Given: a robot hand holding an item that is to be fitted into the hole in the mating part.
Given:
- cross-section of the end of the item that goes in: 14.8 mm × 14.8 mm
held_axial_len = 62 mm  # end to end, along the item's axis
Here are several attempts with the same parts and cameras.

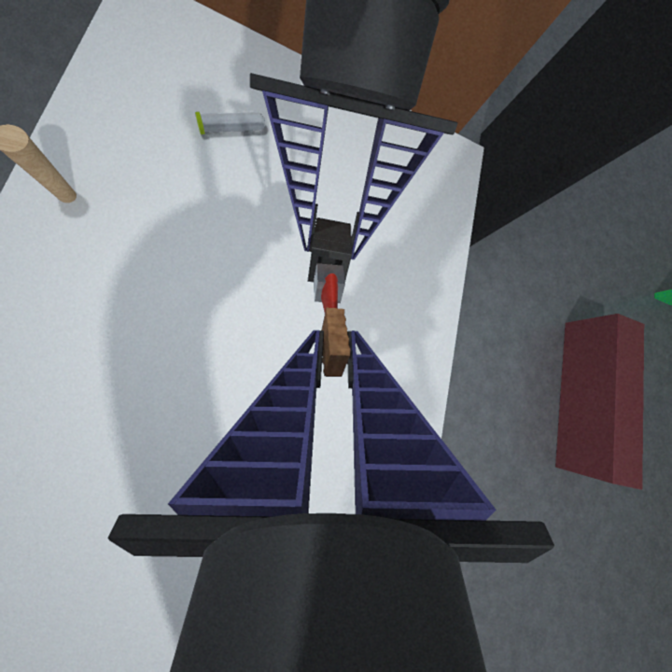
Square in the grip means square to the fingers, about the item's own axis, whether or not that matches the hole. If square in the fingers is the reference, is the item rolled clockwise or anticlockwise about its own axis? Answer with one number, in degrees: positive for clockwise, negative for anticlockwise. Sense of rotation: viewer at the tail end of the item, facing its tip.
9
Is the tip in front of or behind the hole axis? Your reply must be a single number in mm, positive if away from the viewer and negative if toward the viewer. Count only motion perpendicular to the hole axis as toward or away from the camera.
-11
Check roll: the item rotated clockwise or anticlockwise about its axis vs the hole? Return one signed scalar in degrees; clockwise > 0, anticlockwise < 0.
-1
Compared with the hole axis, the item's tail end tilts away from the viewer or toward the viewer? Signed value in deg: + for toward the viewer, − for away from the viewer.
-8
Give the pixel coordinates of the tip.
(327, 274)
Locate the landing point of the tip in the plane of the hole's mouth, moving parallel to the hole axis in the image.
(329, 253)
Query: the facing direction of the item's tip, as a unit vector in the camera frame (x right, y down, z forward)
[-0.08, -0.79, 0.61]

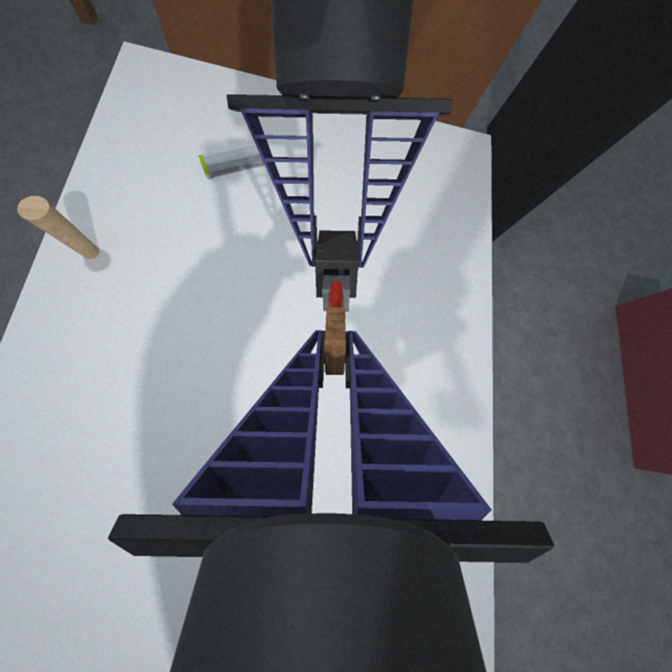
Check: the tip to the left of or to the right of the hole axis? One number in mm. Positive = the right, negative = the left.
0
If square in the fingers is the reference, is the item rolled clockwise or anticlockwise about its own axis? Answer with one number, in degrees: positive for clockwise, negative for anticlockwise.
0
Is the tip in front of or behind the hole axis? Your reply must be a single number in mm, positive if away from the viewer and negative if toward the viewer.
0
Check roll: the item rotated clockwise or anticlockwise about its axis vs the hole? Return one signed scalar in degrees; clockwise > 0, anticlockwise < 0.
0
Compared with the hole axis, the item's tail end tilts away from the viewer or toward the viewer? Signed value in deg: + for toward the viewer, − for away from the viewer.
0
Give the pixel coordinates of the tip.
(336, 286)
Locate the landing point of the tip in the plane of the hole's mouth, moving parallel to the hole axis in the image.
(336, 280)
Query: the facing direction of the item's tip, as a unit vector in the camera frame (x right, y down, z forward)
[0.01, -0.65, 0.76]

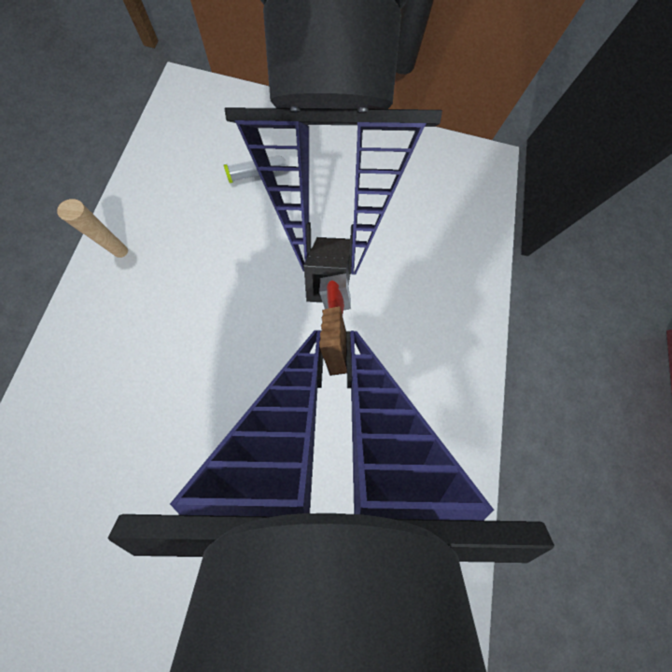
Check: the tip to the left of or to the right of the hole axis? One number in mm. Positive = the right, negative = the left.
6
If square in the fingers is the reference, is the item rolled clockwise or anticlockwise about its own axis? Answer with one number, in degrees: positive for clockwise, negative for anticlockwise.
-13
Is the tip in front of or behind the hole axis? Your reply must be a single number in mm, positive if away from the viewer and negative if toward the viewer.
-6
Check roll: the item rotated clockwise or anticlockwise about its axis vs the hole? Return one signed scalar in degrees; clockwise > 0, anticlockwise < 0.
-12
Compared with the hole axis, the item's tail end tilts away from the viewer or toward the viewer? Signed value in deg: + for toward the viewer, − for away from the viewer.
0
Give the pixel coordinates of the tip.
(336, 286)
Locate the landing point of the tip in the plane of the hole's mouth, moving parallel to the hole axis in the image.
(337, 281)
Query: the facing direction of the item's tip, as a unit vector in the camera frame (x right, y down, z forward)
[0.01, -0.65, 0.76]

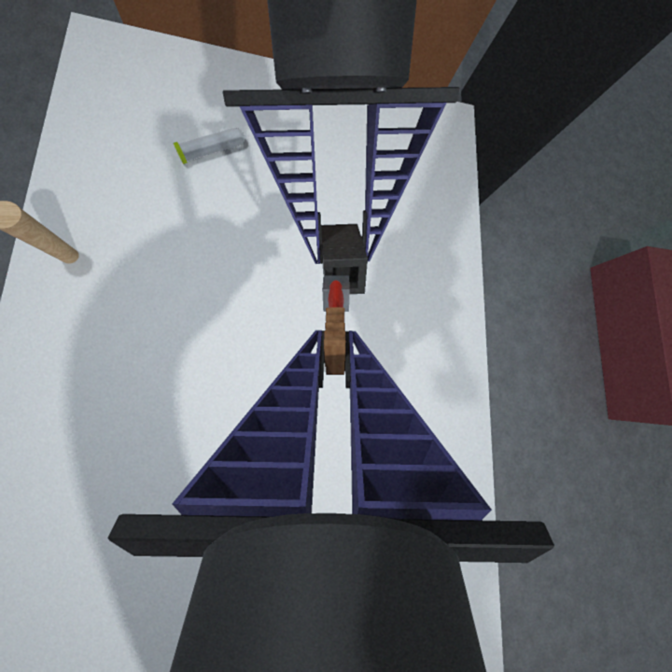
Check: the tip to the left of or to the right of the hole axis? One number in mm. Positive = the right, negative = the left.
-6
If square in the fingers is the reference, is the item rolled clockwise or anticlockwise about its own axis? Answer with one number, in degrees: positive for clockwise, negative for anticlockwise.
-2
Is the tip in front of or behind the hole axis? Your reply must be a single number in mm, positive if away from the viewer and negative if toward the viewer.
0
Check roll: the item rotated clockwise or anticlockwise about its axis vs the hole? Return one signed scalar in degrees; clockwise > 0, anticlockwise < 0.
0
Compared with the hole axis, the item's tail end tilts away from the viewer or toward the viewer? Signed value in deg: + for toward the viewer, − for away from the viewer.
5
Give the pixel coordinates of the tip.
(336, 286)
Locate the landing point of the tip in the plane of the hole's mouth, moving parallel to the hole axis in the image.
(335, 280)
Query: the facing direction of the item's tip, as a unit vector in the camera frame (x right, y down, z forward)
[0.01, -0.65, 0.76]

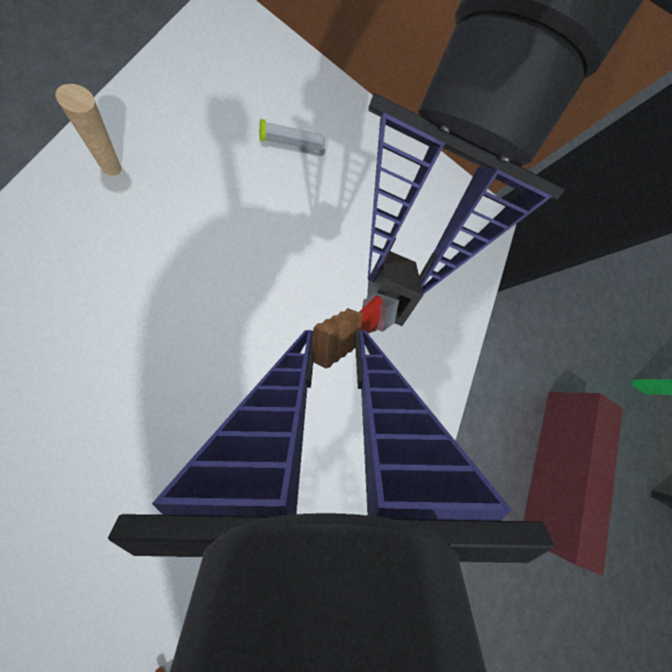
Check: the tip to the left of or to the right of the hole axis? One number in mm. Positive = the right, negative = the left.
-5
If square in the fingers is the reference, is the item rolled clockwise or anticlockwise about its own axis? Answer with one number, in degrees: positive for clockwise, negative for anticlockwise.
5
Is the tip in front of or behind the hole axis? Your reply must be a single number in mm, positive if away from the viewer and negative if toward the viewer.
-3
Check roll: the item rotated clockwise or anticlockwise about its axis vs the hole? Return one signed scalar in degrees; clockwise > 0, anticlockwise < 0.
-20
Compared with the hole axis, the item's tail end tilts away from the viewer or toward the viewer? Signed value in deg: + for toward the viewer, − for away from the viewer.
16
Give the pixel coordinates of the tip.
(385, 307)
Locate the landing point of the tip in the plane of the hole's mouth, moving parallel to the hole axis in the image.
(385, 301)
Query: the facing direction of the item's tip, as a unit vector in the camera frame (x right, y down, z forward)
[0.59, -0.36, 0.73]

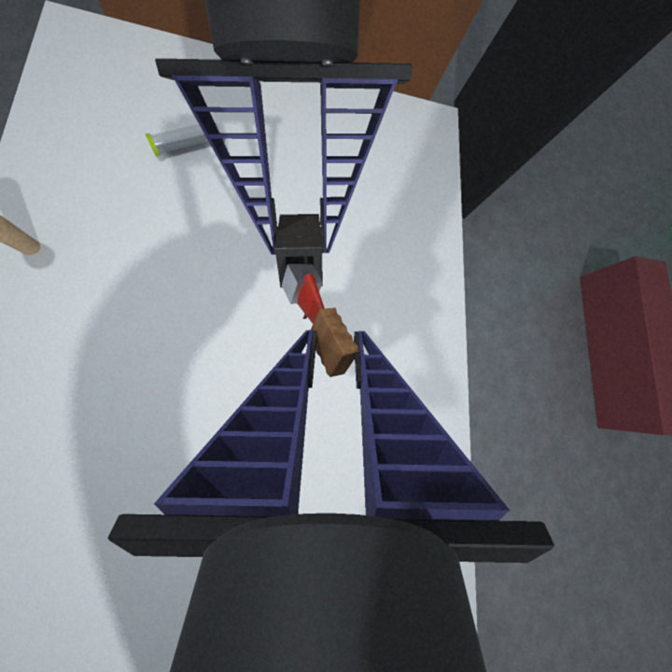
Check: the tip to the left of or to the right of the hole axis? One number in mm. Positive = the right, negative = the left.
-2
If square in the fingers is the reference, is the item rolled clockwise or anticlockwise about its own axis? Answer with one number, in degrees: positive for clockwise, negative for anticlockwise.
22
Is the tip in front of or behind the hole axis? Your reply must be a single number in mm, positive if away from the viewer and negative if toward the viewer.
0
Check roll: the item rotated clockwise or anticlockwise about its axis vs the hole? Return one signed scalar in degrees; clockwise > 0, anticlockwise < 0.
18
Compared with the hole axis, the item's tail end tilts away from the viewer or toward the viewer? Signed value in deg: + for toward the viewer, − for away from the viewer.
-10
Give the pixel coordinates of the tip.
(296, 274)
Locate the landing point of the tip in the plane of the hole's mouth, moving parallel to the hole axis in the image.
(296, 268)
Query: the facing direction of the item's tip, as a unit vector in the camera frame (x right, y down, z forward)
[-0.41, -0.76, 0.50]
